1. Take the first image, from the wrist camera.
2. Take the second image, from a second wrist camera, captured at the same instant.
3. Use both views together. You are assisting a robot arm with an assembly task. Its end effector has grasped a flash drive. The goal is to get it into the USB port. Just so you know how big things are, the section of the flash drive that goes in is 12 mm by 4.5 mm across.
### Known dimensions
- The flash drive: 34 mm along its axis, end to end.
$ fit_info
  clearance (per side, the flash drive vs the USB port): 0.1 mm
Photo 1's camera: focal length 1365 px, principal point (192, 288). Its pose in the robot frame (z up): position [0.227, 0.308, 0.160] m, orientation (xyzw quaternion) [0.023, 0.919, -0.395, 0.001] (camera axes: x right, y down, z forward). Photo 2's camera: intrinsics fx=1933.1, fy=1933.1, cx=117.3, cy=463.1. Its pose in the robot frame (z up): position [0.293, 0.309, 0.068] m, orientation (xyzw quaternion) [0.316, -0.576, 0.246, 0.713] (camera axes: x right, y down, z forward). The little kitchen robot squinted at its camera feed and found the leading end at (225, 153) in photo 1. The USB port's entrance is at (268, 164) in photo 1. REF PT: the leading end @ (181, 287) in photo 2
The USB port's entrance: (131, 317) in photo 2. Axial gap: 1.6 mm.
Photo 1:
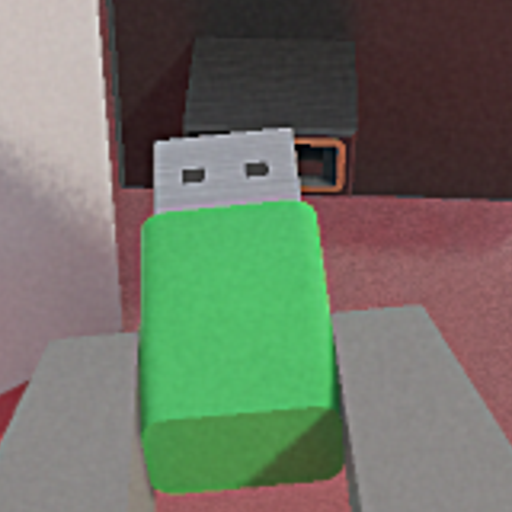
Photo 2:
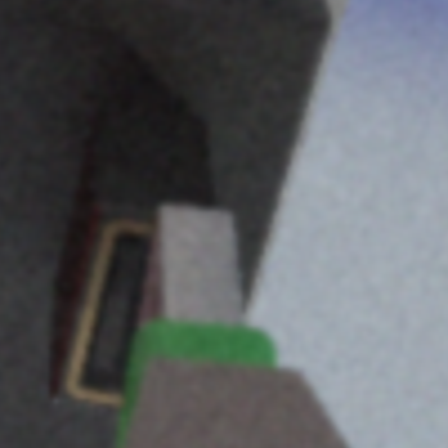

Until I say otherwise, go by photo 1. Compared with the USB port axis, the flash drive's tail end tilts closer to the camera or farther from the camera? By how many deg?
2° closer
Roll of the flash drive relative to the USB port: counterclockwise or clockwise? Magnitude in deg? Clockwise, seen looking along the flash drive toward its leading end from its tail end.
5° counterclockwise
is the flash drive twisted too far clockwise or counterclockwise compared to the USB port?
counterclockwise
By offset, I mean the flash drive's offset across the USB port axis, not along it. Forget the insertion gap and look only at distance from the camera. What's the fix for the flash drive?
Move it away from the camera.
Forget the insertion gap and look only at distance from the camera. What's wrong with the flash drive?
Too close to the camera.
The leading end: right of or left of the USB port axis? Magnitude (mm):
3.9 mm left
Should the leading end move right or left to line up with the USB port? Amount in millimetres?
3.9 mm right
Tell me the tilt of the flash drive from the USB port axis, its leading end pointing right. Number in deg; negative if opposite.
-5
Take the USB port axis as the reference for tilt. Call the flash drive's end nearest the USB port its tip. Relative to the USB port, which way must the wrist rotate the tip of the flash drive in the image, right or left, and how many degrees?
Right, 5 degrees
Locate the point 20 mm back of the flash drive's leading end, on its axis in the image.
(234, 308)
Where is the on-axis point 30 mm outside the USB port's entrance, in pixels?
(253, 418)
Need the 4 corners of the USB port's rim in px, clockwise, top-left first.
(199, 140), (339, 145), (336, 187), (200, 182)
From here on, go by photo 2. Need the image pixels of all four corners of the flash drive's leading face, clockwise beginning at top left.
(158, 203), (232, 210), (202, 364), (132, 358)
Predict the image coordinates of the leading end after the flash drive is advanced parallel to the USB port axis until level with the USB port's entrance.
(180, 273)
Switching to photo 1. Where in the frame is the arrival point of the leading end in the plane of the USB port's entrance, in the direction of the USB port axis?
(226, 142)
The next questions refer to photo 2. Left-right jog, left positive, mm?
3.3 mm
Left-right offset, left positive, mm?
-3.3 mm
